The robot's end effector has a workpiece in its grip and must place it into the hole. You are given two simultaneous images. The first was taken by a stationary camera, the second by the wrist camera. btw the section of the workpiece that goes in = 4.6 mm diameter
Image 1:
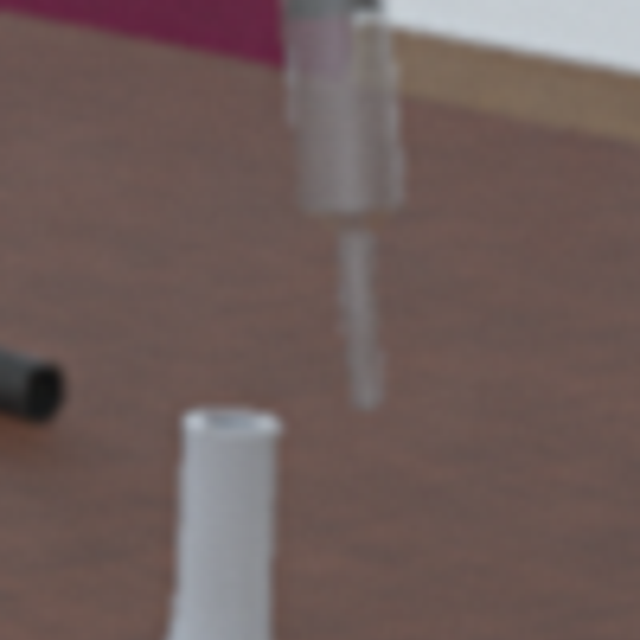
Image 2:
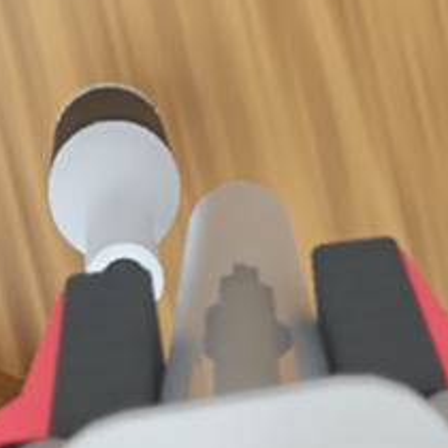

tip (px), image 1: (366, 403)
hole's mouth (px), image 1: (231, 421)
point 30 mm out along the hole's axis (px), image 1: (244, 169)
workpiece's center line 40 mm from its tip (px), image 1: (340, 70)
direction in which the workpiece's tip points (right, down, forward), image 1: [0.08, 0.99, 0.06]
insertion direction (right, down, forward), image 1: [-0.04, 0.99, 0.15]
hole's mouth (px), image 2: (124, 282)
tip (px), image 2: (239, 193)
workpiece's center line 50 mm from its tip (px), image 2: (243, 299)
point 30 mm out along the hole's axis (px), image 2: (134, 377)
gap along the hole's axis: 0 mm
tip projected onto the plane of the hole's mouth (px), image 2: (238, 192)
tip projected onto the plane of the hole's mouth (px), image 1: (366, 407)
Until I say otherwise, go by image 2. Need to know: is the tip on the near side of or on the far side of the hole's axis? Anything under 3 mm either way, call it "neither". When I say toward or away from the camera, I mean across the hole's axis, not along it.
near side
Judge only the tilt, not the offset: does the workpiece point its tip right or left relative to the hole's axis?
right
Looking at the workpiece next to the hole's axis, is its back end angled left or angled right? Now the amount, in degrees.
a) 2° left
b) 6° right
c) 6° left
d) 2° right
c
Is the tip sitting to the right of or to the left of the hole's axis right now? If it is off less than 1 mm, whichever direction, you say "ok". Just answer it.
right
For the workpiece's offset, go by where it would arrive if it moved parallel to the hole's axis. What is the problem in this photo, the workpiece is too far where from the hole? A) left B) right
B
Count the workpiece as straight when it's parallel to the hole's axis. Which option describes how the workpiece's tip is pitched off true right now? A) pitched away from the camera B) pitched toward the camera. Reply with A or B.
A
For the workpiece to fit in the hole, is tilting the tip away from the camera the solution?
No
